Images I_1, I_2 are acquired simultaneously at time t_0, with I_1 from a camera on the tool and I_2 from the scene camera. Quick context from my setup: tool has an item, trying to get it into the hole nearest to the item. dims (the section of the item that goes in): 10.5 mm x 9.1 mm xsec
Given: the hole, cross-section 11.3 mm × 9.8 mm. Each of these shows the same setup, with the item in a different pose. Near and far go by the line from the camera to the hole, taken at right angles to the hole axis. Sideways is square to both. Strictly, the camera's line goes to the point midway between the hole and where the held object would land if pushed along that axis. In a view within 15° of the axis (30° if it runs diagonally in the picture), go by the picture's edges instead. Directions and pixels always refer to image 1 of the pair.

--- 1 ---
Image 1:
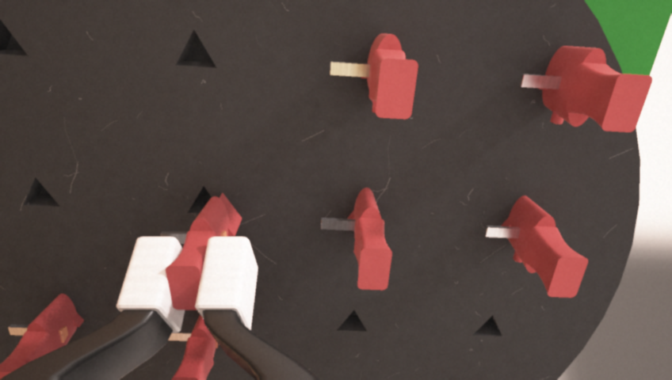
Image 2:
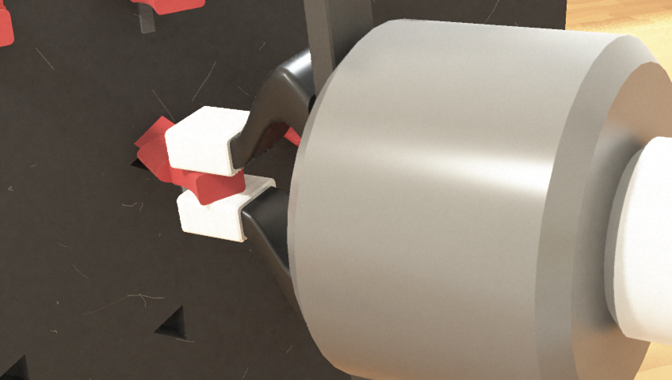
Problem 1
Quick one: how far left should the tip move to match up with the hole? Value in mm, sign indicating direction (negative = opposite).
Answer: 6.1
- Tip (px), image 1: (224, 209)
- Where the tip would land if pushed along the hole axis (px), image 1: (224, 209)
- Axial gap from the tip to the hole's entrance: 0.2 mm

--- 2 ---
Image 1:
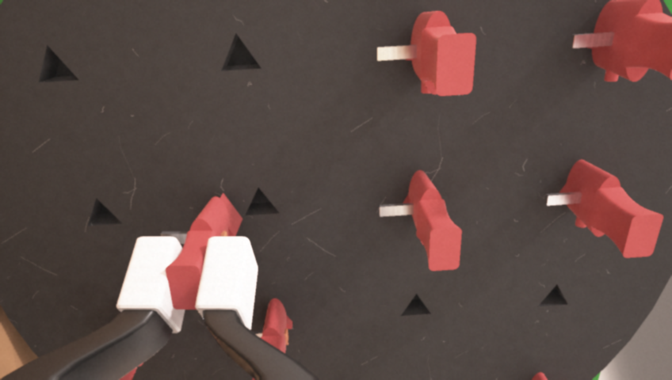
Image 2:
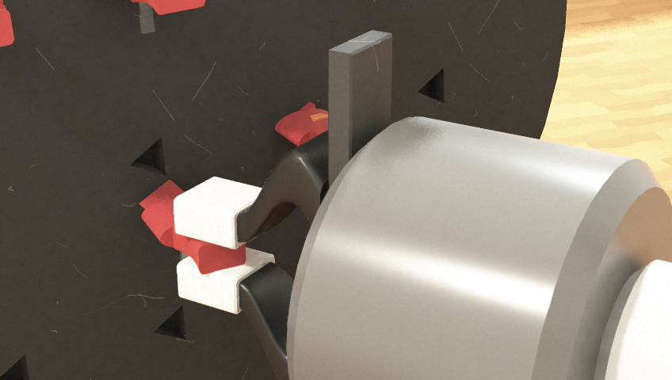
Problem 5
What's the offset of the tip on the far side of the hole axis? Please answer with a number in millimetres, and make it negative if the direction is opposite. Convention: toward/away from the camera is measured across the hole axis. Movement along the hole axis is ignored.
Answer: 4.9
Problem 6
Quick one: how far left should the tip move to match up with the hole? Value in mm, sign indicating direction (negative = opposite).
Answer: -10.1
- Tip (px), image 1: (225, 209)
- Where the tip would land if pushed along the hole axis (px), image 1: (225, 208)
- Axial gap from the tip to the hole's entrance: 0.9 mm

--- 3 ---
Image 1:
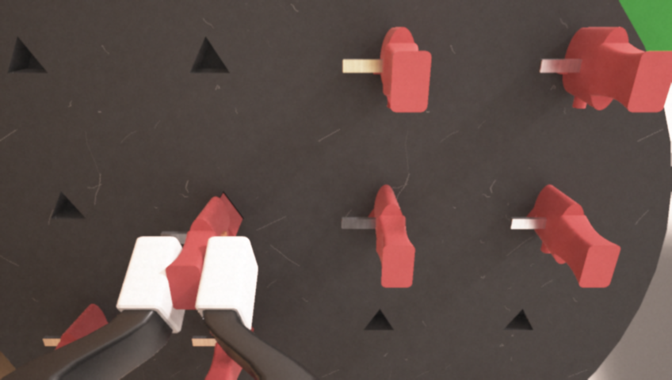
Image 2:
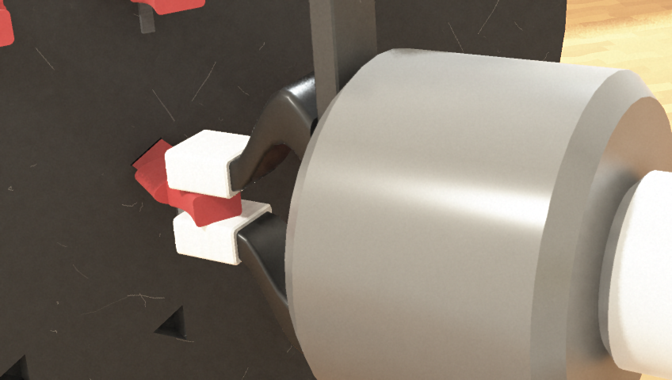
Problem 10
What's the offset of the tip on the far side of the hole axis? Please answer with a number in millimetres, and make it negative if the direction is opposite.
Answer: 0.0
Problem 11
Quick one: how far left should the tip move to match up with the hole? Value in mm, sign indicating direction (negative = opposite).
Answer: 0.0
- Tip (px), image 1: (225, 209)
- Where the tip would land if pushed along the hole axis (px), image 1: (225, 209)
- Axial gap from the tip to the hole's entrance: 0.2 mm
